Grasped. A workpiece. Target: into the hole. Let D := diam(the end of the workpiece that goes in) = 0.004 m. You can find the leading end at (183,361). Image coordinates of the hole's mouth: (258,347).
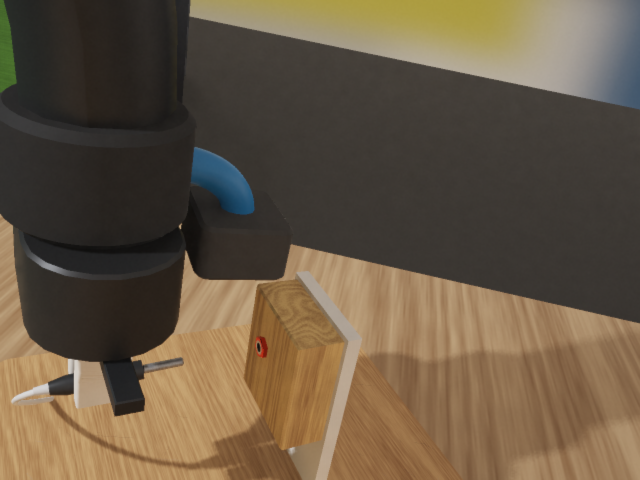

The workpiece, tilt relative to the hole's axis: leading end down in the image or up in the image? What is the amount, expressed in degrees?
up, 2 degrees
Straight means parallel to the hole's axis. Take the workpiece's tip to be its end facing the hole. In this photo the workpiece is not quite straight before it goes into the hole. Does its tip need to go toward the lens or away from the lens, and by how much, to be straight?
Away from the lens, 6°
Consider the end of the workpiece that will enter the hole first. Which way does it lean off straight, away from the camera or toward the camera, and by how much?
Toward the camera, 6°
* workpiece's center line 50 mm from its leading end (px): (65,385)
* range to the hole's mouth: 30.4 cm
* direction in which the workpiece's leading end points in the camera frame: [0.92, -0.13, 0.37]
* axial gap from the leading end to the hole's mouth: 37.1 mm
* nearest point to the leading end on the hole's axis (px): (182,360)
